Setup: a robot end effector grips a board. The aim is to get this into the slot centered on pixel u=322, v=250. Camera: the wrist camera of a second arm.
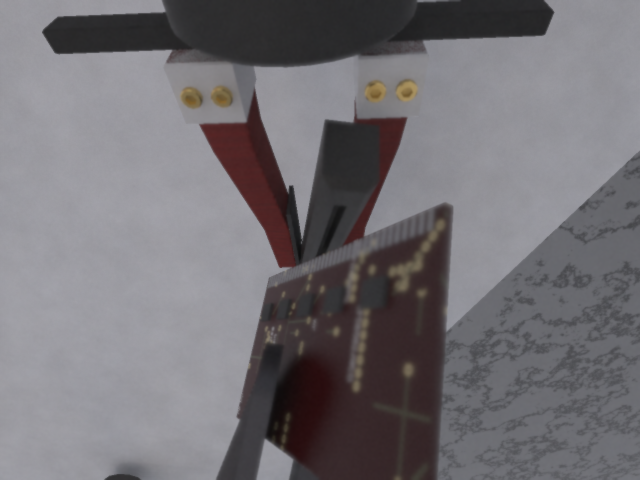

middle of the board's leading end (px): (326, 254)
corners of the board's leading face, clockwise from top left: (270, 276), (436, 205), (444, 208), (275, 277)
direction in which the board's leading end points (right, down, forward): [0.17, -0.93, 0.34]
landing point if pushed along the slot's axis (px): (328, 212)
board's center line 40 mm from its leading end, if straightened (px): (317, 438)
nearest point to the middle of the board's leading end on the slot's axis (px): (320, 282)
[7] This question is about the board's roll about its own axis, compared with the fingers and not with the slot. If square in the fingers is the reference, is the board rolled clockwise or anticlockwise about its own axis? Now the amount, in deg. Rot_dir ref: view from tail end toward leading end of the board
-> clockwise, 21°
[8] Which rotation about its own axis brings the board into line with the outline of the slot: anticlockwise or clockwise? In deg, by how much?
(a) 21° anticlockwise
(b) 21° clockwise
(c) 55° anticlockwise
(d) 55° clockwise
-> a
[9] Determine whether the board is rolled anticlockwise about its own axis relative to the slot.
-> no
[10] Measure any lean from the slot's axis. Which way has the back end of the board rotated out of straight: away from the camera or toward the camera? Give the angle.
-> Toward the camera, 3°
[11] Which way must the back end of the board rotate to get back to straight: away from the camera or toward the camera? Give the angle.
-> Away from the camera, 3°
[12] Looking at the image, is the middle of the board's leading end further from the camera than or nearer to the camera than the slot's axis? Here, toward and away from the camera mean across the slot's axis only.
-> nearer
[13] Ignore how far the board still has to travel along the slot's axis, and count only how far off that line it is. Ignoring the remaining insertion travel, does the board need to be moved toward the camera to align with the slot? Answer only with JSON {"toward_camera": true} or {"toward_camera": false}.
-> {"toward_camera": false}
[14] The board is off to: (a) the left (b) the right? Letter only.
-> b
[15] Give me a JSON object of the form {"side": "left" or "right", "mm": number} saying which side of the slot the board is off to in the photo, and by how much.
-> {"side": "right", "mm": 1.1}
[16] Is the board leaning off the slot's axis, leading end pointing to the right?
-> yes
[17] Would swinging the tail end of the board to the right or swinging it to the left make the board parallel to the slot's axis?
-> right
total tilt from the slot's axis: 8°
